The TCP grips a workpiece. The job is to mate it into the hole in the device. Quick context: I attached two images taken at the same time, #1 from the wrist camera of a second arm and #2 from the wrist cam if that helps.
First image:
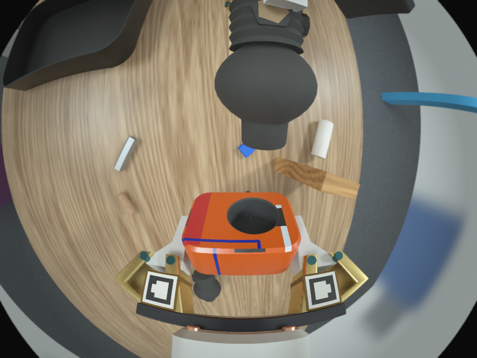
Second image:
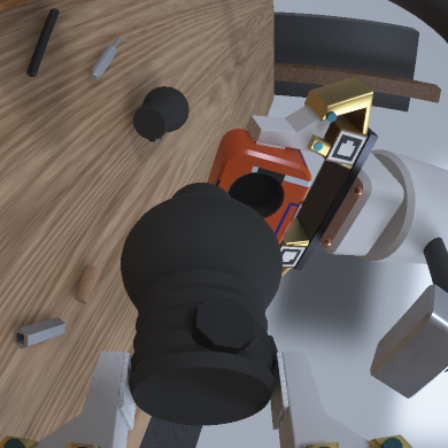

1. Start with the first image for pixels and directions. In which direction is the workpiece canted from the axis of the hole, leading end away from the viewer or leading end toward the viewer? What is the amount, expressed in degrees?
1° away

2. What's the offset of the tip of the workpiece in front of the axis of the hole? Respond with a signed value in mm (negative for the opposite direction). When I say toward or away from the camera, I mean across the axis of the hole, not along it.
-26.1

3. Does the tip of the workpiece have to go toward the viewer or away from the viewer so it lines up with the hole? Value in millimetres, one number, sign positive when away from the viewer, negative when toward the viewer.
-26.1
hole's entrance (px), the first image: [253, 213]
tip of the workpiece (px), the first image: [263, 142]
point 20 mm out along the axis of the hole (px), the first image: [255, 177]
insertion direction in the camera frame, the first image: [0.01, 0.85, 0.53]
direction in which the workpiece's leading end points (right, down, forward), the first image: [0.01, 0.84, 0.54]
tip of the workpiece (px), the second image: [201, 208]
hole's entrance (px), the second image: [255, 197]
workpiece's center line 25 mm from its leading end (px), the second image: [201, 257]
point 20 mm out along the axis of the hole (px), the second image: [260, 226]
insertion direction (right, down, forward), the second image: [0.02, -0.70, 0.71]
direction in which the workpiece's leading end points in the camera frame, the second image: [0.01, -0.70, 0.71]
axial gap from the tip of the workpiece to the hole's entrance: 26.0 mm
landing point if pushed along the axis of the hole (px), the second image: [202, 171]
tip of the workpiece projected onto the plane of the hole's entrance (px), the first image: [261, 183]

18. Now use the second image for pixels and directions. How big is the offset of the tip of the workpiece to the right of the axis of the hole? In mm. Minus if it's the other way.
-21.4

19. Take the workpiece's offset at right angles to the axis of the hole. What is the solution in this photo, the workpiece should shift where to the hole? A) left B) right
B

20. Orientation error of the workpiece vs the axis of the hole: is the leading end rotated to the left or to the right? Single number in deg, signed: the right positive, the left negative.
-1
